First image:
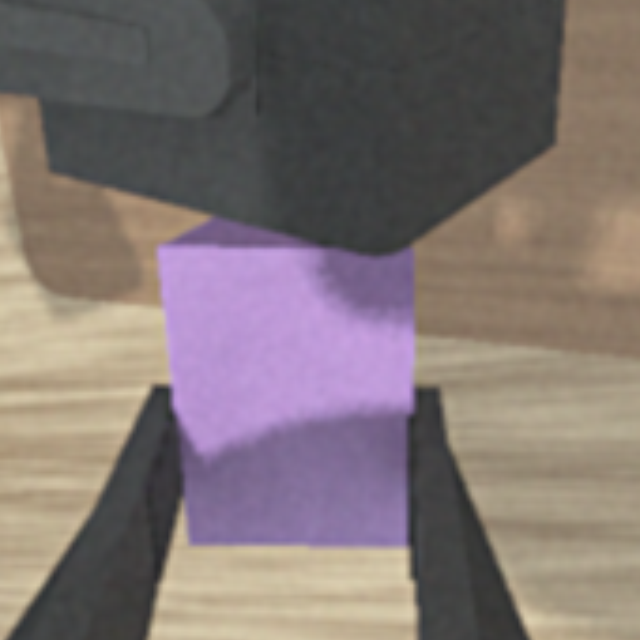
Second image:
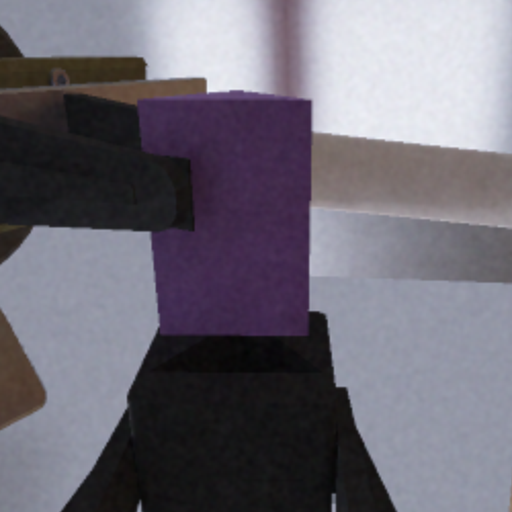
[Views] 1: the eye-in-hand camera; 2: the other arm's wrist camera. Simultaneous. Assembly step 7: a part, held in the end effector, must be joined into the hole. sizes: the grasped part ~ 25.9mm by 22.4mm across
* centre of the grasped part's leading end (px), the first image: (292,218)
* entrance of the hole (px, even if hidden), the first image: (308,154)
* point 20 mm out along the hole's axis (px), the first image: (314,327)
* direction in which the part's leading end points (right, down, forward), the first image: [0.00, -0.88, -0.48]
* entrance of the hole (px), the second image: (239,350)
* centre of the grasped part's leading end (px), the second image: (237,318)
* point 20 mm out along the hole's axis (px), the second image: (235,250)
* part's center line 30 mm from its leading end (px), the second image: (231,149)
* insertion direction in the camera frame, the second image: [0.00, 0.89, 0.46]
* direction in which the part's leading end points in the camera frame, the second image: [0.00, 0.89, 0.46]
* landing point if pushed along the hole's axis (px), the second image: (239,356)
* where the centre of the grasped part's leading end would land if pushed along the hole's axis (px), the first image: (289,149)
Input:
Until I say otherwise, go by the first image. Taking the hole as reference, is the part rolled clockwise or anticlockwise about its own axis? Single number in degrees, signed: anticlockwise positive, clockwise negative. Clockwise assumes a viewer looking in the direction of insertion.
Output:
-0.6
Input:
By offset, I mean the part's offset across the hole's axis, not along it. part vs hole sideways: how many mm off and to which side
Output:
1.9 mm, left
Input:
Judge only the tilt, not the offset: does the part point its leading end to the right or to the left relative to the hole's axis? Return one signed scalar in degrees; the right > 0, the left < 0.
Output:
0.0
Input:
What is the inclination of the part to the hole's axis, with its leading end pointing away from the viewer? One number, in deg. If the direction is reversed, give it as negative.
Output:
0.1
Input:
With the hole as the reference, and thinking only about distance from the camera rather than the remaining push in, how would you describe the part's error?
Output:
Further from the camera than the target
